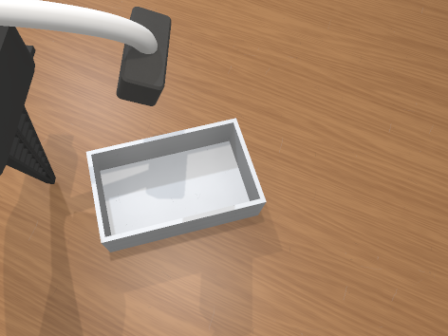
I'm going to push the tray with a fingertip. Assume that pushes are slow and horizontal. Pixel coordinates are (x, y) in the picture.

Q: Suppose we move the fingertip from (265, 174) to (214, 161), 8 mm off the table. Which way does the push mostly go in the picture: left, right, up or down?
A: left

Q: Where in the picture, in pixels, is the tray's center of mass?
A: (174, 186)

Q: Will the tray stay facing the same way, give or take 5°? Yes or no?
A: No
